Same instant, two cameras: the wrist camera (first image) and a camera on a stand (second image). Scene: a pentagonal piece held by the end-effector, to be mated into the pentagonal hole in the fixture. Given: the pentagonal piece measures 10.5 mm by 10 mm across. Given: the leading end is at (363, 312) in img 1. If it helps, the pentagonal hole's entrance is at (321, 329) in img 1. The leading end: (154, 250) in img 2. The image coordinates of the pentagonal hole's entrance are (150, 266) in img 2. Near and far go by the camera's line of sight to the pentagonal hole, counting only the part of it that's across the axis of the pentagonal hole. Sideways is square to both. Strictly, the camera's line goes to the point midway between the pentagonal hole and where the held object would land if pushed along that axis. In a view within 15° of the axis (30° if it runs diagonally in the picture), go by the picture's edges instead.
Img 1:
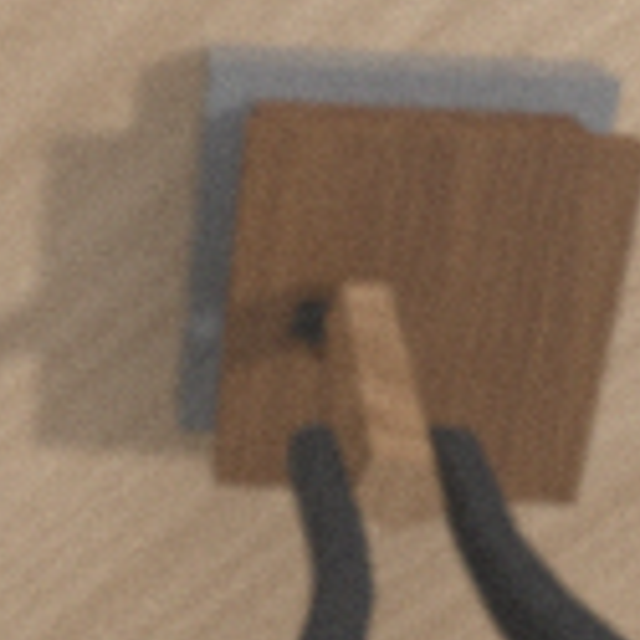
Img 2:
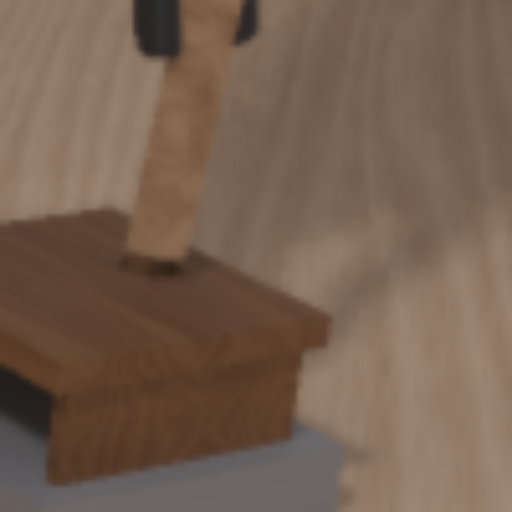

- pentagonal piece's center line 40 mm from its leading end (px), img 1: (390, 452)
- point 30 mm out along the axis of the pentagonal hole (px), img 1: (359, 428)
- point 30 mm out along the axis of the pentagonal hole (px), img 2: (171, 102)
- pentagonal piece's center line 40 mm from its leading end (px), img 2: (204, 24)
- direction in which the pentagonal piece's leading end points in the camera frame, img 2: [-0.16, 0.92, 0.34]
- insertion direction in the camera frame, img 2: [-0.07, 0.91, 0.41]
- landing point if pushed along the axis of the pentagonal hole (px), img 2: (150, 280)
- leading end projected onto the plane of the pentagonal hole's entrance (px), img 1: (355, 296)
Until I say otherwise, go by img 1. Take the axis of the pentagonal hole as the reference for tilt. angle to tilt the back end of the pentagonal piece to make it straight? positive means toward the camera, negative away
-3°
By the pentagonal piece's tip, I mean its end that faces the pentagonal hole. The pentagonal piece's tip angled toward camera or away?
away
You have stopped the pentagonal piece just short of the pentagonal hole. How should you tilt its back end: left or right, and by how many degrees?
Right, 6°
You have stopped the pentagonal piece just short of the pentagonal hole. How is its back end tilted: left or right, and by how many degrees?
Left, 6°
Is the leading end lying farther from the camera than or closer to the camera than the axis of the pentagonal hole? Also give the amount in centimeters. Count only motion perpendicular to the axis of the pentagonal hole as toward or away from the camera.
closer, 0.31 cm
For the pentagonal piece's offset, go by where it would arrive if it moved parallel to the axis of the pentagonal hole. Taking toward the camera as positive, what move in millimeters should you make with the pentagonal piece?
-3.1 mm
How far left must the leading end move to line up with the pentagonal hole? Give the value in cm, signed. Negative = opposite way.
+0.67
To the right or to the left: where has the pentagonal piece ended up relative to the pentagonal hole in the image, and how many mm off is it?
To the right, 6.7 mm
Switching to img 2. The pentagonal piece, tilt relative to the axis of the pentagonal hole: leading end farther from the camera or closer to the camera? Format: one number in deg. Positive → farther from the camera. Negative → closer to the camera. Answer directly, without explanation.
-4
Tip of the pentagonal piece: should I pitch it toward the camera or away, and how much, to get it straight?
Away, 4°
